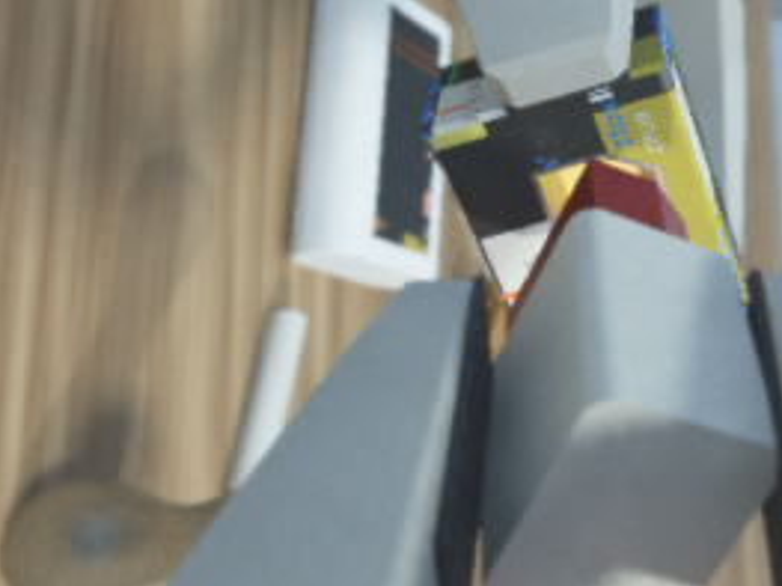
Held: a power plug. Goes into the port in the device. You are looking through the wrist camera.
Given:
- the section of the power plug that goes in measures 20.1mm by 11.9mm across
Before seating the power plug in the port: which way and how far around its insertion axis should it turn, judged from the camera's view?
counterclockwise 44°
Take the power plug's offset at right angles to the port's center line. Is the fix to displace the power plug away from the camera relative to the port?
Yes
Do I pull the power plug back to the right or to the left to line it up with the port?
right
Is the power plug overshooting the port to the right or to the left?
left
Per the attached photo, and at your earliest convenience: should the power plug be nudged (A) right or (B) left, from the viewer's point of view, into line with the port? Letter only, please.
A
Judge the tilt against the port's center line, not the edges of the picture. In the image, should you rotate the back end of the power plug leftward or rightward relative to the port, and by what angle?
Leftward, 3°
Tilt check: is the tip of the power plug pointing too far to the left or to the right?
left
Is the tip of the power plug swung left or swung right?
It's swung left.
